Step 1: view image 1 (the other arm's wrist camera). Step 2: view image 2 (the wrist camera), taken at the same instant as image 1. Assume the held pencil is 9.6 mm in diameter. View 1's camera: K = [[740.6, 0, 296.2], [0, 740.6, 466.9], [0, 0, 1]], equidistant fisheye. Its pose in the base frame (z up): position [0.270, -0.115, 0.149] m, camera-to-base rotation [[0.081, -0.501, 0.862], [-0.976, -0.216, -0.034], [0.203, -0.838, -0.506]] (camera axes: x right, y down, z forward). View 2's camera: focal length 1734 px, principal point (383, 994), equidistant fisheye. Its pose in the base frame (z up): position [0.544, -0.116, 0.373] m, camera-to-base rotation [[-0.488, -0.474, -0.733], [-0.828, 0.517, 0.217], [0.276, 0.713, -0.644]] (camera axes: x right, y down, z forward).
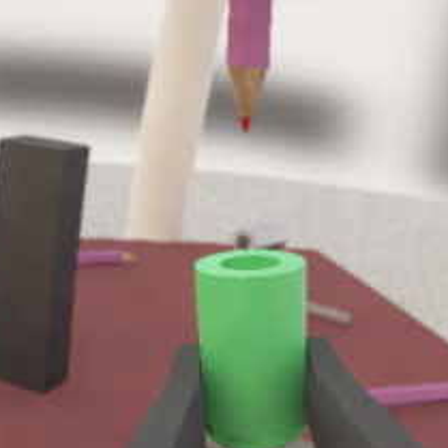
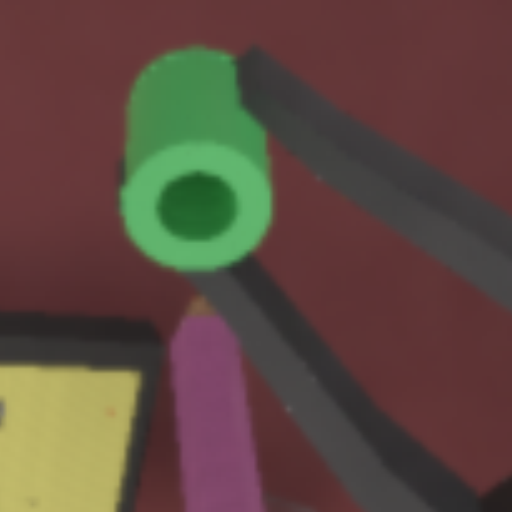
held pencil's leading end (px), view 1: (245, 132)
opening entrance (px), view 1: (250, 262)
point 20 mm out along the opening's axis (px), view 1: (247, 172)
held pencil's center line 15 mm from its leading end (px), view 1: (248, 62)
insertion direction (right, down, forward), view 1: [0.01, 0.86, 0.50]
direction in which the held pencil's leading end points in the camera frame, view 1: [-0.05, 0.87, 0.50]
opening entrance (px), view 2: (197, 207)
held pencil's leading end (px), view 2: (198, 295)
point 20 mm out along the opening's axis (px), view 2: (198, 266)
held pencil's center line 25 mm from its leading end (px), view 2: (208, 379)
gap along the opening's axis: 28.8 mm
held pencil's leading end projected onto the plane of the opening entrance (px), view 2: (196, 207)
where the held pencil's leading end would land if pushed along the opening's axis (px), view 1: (249, 262)
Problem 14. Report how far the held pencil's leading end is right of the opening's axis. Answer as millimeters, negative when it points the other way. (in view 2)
-0.2
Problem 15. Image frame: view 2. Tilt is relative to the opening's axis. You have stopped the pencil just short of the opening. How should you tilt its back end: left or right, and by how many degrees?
Left, 3°
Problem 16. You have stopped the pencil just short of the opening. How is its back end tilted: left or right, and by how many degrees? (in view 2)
Right, 3°
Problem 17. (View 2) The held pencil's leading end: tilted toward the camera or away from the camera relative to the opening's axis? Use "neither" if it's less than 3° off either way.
neither
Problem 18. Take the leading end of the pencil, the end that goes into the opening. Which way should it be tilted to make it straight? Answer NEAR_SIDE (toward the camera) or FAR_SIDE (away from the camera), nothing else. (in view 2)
NEAR_SIDE
